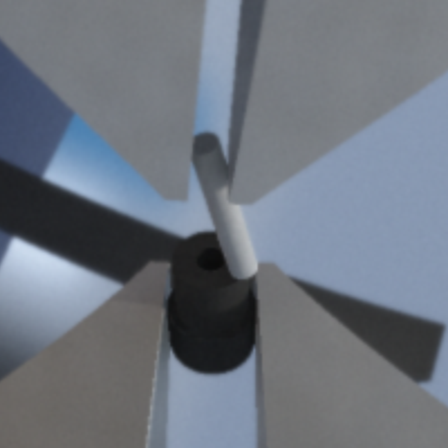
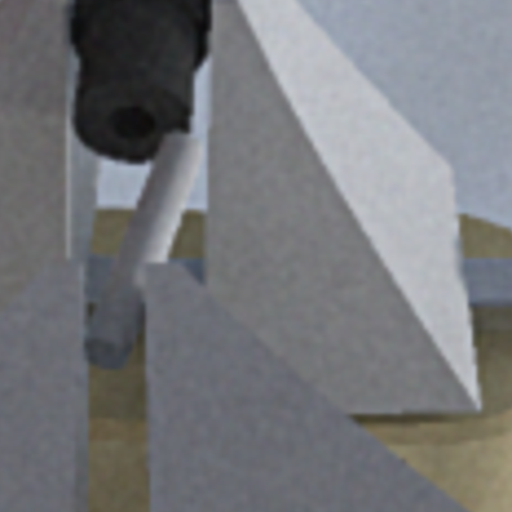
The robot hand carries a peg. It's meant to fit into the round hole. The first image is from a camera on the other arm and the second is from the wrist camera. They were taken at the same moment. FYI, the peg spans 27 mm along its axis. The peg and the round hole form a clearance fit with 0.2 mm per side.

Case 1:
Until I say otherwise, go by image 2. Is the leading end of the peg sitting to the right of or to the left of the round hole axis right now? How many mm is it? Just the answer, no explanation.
right, 5 mm
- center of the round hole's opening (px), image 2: (131, 123)
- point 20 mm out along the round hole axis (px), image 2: (115, 278)
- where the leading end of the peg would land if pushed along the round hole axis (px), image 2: (183, 141)
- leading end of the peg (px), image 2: (182, 147)
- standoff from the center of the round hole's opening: 1 mm
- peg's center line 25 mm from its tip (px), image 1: (206, 152)
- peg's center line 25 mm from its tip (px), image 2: (109, 339)
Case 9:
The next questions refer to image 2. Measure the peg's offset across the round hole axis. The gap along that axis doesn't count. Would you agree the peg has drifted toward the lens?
No
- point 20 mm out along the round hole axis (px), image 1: (208, 169)
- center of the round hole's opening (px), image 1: (210, 259)
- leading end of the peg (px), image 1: (243, 267)
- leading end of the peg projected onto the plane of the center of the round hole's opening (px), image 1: (243, 270)
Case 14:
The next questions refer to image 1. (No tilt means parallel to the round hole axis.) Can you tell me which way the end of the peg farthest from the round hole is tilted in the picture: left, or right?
Left
